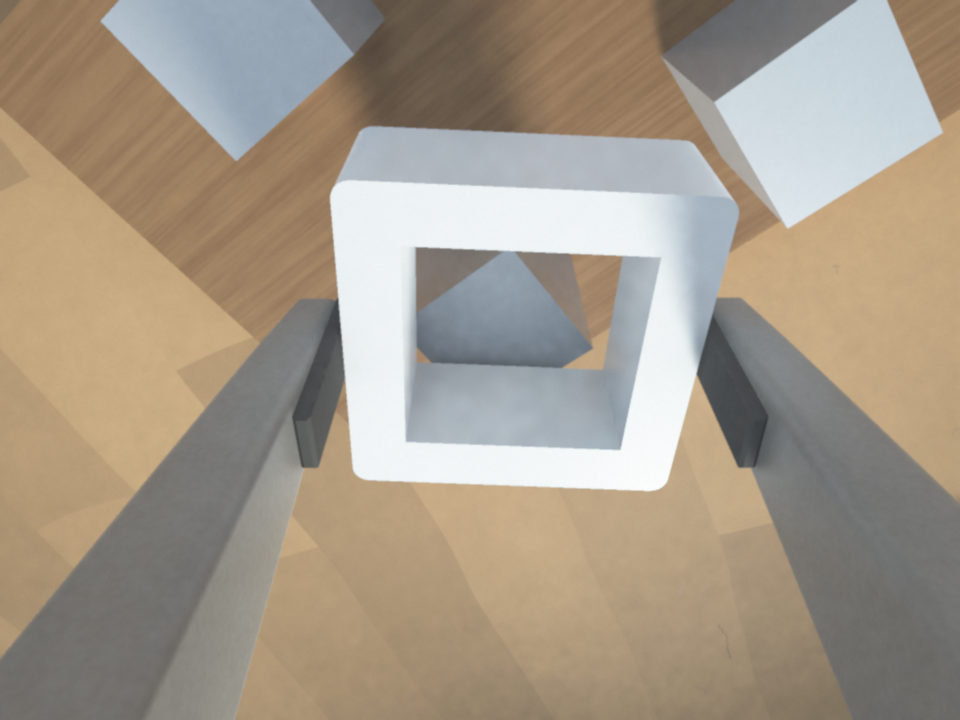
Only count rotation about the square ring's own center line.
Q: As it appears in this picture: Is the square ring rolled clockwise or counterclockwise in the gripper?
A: clockwise
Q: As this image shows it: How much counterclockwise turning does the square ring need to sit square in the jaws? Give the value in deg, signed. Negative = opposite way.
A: 3
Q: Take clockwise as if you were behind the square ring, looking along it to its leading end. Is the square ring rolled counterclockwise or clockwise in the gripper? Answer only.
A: clockwise
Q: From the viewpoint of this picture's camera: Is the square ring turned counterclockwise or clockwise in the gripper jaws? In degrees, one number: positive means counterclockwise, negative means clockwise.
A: -3
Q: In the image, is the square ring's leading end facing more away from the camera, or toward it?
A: away
